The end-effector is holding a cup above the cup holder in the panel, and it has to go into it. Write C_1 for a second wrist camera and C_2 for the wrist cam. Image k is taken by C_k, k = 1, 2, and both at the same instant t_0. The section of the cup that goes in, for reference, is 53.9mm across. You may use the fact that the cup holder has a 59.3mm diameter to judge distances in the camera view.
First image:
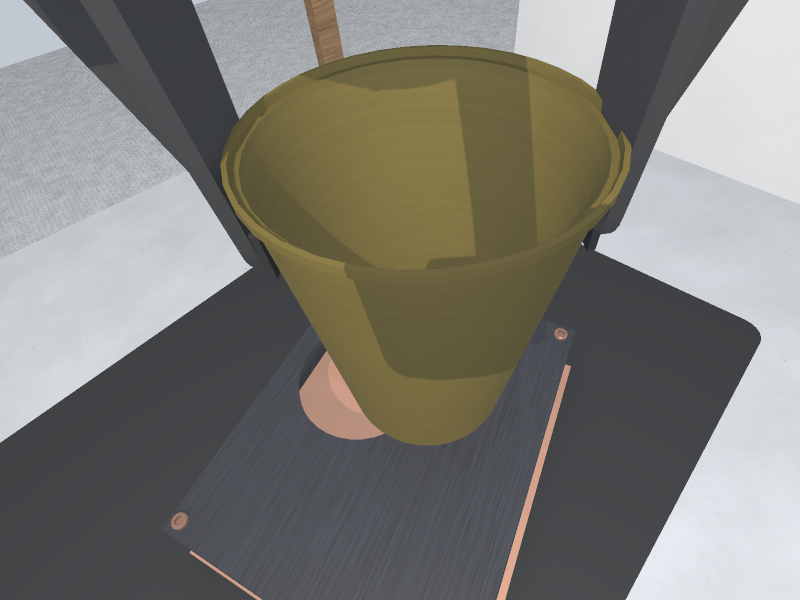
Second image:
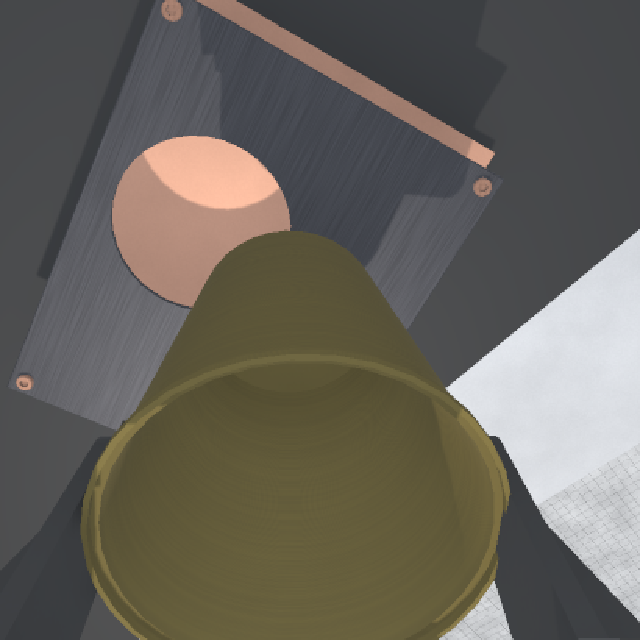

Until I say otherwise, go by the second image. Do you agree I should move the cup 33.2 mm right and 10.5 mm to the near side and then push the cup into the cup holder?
Not yet. That move goes the wrong way. Swing the cup's tail end 2° left, pivoting on its leading end. Shift the cup 33.2 mm left and 10.5 mm to the near side. Then push it straight in.
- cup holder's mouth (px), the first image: [362, 375]
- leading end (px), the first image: [426, 372]
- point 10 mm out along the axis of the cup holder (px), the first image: [358, 364]
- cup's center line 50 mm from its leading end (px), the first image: [423, 284]
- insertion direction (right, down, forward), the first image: [0.09, 0.63, 0.77]
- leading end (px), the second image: [290, 316]
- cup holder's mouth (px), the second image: [201, 228]
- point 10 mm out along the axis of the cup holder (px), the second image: [197, 237]
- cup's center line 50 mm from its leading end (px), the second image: [294, 404]
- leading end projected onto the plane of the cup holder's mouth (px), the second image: [291, 280]
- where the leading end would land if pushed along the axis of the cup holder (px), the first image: [429, 409]
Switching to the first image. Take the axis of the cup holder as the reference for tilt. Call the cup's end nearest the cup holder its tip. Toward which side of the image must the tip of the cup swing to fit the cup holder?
Right
